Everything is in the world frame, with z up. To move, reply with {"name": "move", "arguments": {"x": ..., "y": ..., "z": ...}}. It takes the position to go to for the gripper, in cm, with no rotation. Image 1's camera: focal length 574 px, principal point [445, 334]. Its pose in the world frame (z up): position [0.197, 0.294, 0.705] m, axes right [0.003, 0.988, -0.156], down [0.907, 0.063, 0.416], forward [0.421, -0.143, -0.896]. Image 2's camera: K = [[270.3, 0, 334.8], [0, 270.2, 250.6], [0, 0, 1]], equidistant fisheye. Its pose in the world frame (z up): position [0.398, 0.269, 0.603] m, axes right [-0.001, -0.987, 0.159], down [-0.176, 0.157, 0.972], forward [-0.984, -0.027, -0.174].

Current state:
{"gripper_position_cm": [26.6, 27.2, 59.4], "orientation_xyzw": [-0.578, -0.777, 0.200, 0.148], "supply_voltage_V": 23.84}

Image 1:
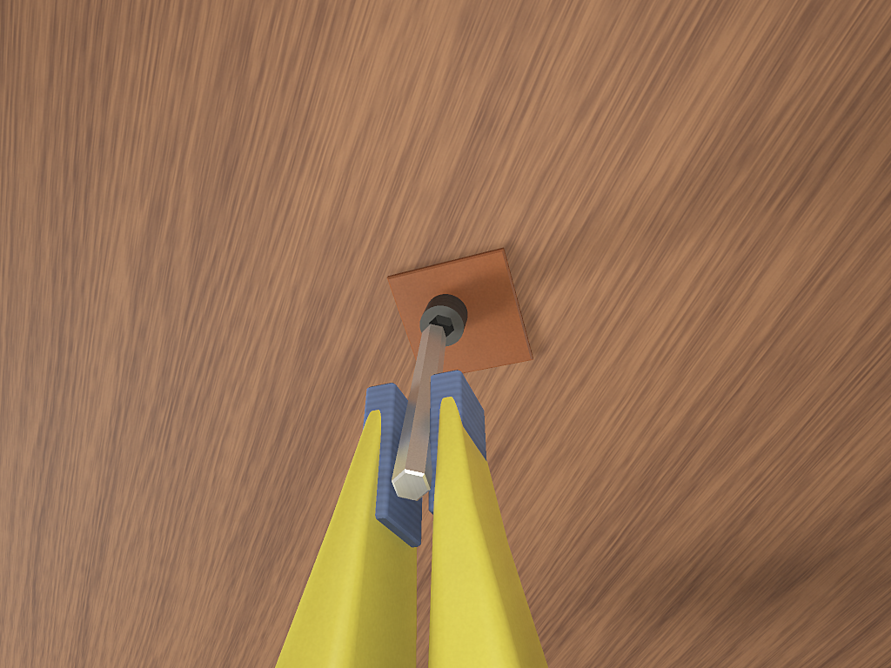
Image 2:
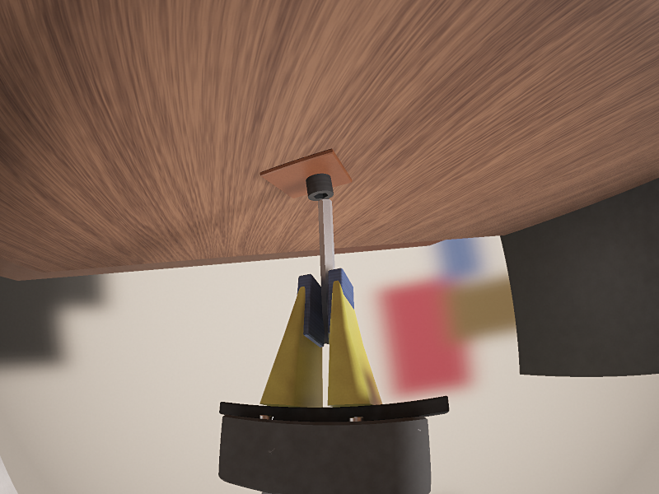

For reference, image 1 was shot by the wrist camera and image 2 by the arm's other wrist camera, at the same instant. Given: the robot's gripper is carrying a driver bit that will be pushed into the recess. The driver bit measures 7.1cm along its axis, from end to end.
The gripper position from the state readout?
[26.6, 27.2, 59.4]
